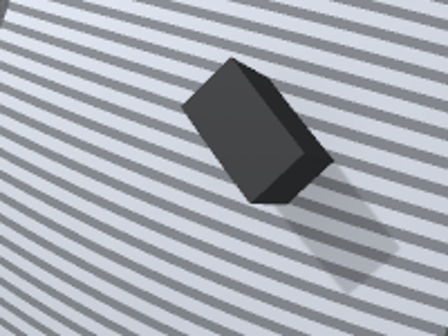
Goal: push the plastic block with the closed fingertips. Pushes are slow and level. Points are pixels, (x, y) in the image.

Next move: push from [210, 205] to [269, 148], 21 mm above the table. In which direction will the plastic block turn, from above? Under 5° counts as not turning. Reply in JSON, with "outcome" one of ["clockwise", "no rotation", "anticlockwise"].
{"outcome": "anticlockwise"}
